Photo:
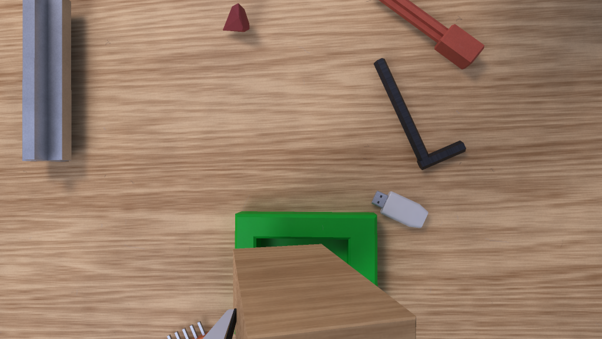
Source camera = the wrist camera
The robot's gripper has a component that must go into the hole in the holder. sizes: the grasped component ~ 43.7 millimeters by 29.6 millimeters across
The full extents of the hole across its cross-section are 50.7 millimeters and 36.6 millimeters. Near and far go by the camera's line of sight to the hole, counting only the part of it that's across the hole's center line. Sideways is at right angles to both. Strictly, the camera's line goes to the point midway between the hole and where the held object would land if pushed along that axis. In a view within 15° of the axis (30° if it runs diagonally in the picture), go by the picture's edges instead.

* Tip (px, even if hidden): (278, 276)
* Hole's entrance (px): (301, 273)
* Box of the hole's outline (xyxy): [255, 238, 348, 308]
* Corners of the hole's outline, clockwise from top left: (255, 238), (348, 240), (348, 308), (255, 305)
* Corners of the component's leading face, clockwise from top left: (234, 249), (320, 244), (320, 301), (234, 309)
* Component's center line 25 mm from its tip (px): (288, 295)
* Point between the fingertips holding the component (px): (301, 313)
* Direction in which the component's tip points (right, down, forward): [-0.24, -0.01, 0.97]
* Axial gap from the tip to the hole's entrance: 18.8 mm
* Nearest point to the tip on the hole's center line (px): (298, 284)
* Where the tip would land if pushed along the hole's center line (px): (283, 266)

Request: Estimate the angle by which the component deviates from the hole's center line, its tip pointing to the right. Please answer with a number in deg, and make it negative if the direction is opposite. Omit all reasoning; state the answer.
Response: -18
